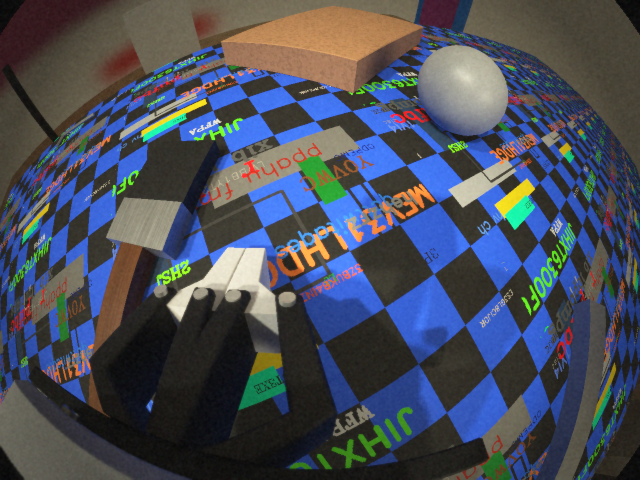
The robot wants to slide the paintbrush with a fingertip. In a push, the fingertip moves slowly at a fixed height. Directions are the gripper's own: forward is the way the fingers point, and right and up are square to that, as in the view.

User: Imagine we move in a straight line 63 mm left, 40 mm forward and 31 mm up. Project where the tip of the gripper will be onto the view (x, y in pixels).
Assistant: (162, 180)

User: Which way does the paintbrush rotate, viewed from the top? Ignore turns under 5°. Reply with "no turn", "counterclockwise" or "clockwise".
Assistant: counterclockwise

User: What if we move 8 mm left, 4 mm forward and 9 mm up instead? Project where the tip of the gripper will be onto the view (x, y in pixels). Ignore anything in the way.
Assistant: (230, 244)

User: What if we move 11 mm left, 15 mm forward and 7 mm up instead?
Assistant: (232, 235)
